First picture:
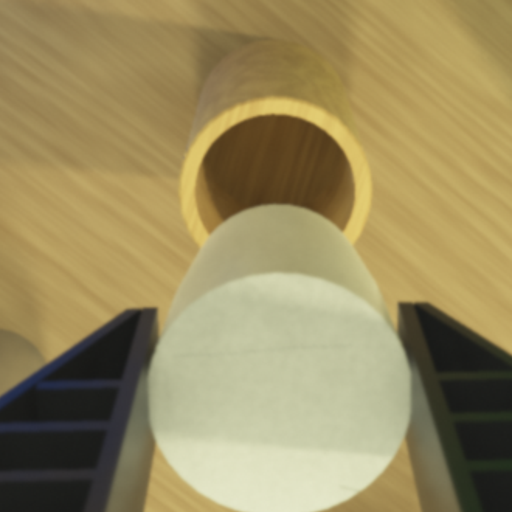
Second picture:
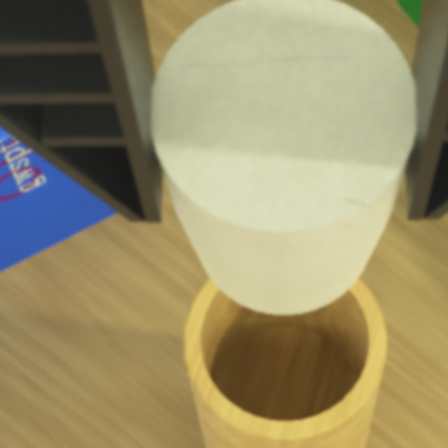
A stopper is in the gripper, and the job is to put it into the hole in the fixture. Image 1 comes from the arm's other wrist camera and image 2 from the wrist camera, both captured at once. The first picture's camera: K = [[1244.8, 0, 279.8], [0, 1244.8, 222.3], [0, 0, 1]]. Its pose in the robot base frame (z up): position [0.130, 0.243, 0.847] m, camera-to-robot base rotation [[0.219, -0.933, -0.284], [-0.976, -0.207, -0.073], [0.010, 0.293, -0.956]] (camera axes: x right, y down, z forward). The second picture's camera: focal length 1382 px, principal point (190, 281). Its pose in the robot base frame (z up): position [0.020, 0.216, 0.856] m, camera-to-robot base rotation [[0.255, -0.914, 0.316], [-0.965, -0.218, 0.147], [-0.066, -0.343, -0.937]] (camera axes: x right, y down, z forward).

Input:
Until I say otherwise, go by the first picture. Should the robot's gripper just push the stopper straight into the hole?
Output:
Yes. It's lined up and straight, so guide it straight in.
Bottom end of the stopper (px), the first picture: (277, 286)
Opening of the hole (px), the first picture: (275, 192)
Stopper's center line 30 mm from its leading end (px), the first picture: (279, 392)
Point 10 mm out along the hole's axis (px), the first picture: (275, 211)
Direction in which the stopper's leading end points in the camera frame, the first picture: [-0.01, -0.29, 0.96]
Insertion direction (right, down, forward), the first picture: [-0.01, -0.29, 0.96]
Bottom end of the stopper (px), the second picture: (283, 231)
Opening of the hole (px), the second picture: (284, 339)
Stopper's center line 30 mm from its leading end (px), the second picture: (283, 114)
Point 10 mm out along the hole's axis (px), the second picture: (284, 317)
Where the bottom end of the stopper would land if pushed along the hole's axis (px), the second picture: (284, 339)
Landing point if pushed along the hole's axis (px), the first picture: (275, 192)

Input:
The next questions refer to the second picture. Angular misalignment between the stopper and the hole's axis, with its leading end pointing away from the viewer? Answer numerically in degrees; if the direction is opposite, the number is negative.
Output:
0
